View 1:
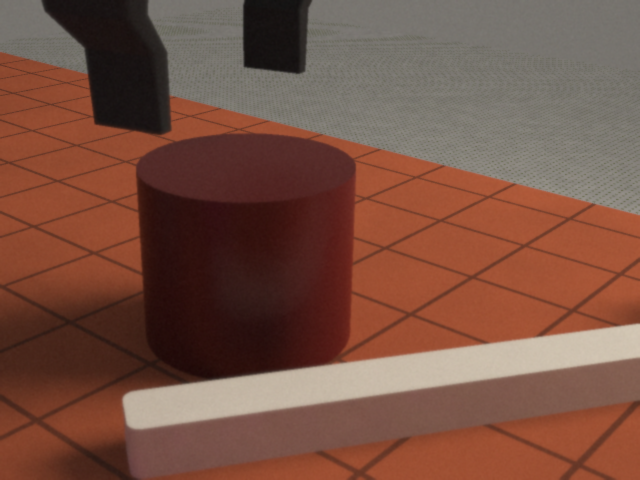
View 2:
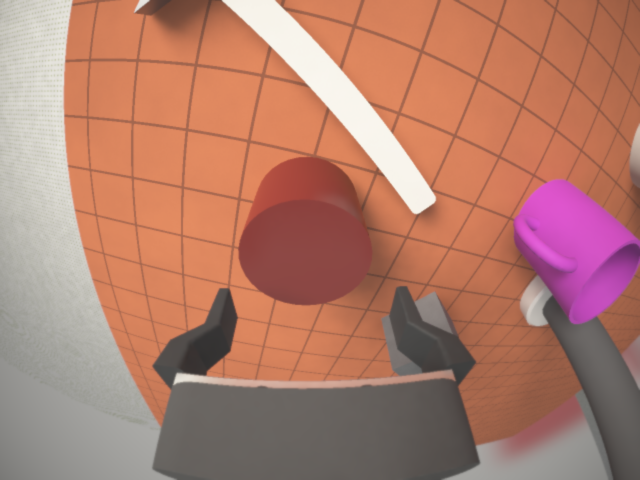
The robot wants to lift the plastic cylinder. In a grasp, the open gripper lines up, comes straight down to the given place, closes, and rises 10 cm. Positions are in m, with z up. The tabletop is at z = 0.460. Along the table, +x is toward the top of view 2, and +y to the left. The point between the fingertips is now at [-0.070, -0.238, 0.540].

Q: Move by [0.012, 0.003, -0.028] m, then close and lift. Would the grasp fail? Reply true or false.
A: false
